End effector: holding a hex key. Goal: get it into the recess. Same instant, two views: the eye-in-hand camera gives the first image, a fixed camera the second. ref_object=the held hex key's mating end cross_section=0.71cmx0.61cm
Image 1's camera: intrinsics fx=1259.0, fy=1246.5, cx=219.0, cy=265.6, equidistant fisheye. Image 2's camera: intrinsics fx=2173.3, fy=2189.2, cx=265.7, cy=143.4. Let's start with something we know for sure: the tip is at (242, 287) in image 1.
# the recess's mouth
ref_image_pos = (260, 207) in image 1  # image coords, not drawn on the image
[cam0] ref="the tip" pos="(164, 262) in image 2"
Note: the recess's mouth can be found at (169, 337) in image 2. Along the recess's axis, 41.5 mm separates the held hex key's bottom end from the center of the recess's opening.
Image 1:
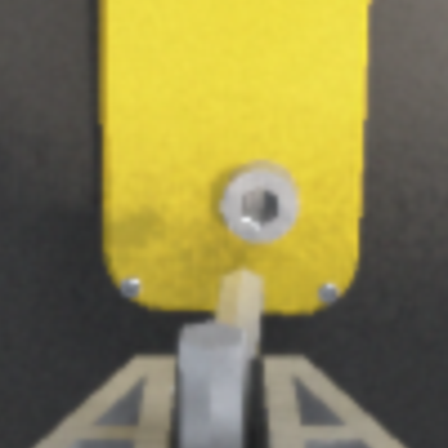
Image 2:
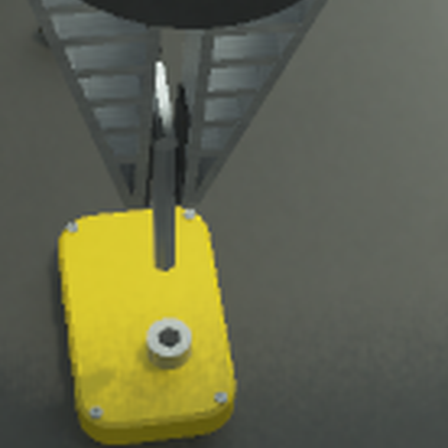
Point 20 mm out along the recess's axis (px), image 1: (256, 240)
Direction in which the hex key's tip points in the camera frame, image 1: [0.07, -0.38, 0.92]
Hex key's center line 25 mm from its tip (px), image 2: (163, 216)
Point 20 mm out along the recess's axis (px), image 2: (169, 301)
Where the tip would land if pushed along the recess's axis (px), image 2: (164, 339)
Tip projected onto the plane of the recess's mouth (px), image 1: (251, 210)
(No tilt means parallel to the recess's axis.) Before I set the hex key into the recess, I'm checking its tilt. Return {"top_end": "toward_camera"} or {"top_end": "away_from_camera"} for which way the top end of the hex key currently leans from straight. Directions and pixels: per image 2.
{"top_end": "toward_camera"}
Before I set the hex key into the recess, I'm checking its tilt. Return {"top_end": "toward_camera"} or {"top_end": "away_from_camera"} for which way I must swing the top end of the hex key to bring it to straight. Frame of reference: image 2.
{"top_end": "away_from_camera"}
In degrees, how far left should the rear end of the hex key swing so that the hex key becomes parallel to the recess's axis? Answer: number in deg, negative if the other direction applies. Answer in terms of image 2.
0
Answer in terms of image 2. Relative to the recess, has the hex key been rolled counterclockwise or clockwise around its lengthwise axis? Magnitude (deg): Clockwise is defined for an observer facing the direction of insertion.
Unclear from this view: somewhere between 10° clockwise and 19° counterclockwise. I'd look again from closer, or from another side.
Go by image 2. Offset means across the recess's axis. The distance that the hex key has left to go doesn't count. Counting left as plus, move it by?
-1.4 mm
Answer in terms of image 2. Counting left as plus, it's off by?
1.4 mm
